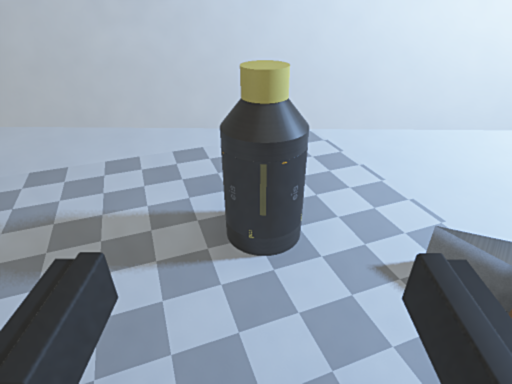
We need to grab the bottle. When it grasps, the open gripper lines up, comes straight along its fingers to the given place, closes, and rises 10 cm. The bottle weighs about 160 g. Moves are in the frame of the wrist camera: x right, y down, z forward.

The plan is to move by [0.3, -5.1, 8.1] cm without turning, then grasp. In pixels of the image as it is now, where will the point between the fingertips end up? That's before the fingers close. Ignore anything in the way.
[262, 145]

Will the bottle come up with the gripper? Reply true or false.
false
